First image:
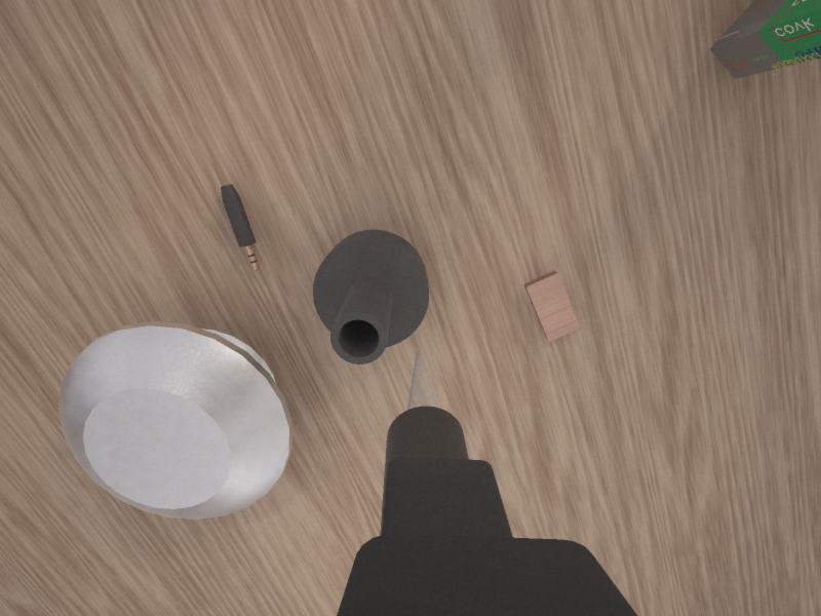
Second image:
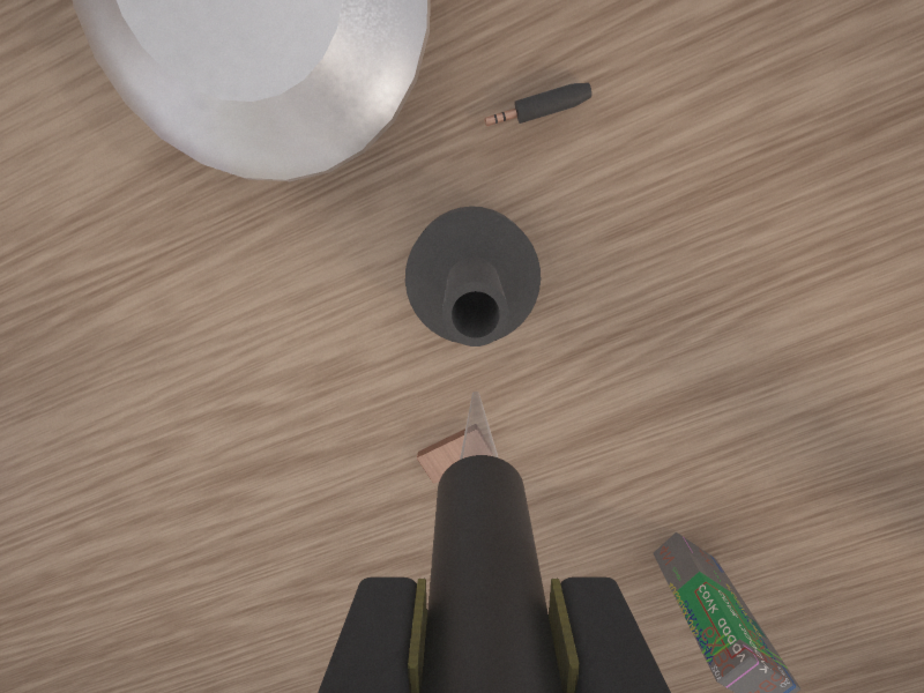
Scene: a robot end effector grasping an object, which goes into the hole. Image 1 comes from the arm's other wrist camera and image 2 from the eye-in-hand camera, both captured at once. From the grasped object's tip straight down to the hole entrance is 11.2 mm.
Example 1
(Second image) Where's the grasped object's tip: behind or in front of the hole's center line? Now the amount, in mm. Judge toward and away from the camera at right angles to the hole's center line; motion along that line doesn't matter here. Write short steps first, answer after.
The second image: tip at (475, 394), hole at (475, 315)
The first image: tip at (419, 354), hole at (358, 338)
Let g be the gap along the axis, d the offset away from the second image's camera, and s the offset to the right in the second image
s ≈ -1.5 mm
In the second image it looks 25.1 mm out along the axis: 0.27 g + 0.96 d + 0.02 s = 25.1
In the first image it looks -0.6 mm out along the axis: 0.41 g - 0.28 d - 0.87 s = -0.6
Solving: g = 11.1 mm, d = 23.1 mm
Final answer: 23.1 mm behind
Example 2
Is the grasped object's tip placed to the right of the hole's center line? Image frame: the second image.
No
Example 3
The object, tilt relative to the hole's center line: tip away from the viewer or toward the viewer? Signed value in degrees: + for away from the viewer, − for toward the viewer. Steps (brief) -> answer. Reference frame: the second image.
Tip at (475, 394)
50 mm back along its center line: (480, 493)
If it were straight, that would be at (480, 491)
The difference has a component of 2.2 px away from the viewer
At about 3.8 px/mm, that's 2.2 / 3.8 = 0.6 mm
Its rear end leans asin(0.6 / 50) = 1° that way, so its tip points toward the viewer
Final answer: -1
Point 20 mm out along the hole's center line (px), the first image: (352, 362)
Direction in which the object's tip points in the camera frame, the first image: [-0.01, -0.34, 0.94]
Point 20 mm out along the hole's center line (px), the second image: (477, 334)
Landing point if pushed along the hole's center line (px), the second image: (475, 380)
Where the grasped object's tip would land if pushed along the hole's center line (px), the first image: (419, 341)
